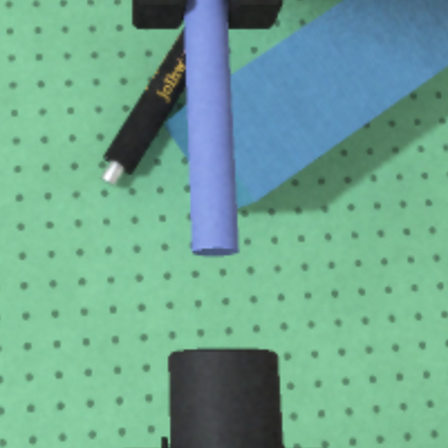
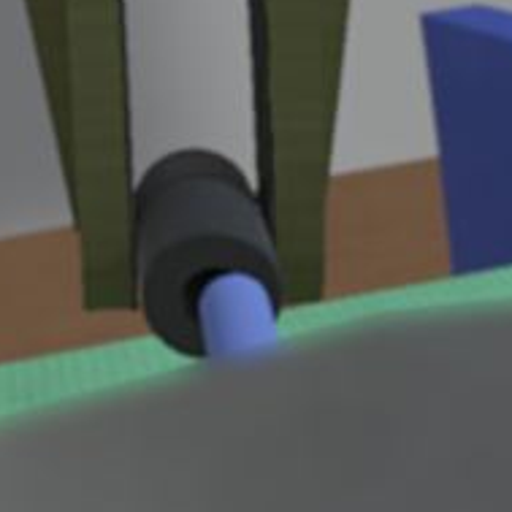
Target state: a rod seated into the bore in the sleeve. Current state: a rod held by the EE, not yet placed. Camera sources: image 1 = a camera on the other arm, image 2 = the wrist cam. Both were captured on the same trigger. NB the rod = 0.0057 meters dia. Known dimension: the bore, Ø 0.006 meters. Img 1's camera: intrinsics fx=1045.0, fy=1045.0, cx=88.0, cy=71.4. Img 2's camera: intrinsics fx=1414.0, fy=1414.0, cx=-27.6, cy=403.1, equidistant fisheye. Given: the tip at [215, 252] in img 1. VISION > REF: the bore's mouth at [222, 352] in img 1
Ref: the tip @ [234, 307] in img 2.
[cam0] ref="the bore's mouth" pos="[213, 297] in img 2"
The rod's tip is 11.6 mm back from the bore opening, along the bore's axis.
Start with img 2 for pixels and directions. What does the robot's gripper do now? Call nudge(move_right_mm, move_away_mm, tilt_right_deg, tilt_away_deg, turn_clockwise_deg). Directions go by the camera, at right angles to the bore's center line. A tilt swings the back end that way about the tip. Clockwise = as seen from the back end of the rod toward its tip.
nudge(-1.6, 3.8, 0, 0, 0)
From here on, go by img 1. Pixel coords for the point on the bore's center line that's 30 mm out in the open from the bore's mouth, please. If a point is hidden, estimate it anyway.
[212, 118]
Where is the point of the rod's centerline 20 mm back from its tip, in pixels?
[209, 97]
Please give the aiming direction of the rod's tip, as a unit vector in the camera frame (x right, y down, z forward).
[0.00, 0.94, -0.34]
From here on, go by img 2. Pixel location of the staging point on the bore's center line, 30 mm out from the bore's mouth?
[245, 458]
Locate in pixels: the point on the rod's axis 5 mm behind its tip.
[240, 331]
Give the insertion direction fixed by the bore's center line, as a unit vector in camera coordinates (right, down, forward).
[0.07, -0.46, 0.89]
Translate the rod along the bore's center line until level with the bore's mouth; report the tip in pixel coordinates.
[222, 256]
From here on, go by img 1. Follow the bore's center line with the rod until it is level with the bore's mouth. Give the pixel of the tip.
[219, 349]
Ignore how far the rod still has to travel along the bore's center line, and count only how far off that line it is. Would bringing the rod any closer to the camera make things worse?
Yes
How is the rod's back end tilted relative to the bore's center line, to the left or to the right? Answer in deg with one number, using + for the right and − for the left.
0.0
